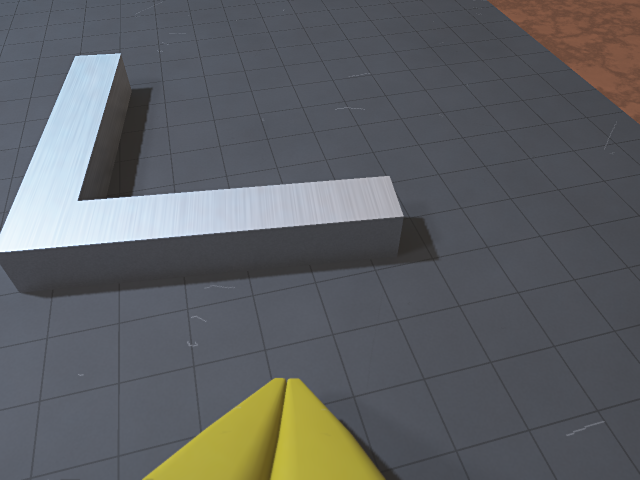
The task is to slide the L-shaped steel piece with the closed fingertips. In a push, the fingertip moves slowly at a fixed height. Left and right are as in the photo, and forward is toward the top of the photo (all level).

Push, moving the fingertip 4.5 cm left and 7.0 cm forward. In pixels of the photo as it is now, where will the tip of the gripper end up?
(173, 220)

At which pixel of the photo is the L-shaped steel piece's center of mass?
(147, 184)

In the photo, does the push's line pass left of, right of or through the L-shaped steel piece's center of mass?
Through it

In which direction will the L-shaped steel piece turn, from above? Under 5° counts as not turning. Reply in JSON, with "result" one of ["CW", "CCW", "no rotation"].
{"result": "no rotation"}
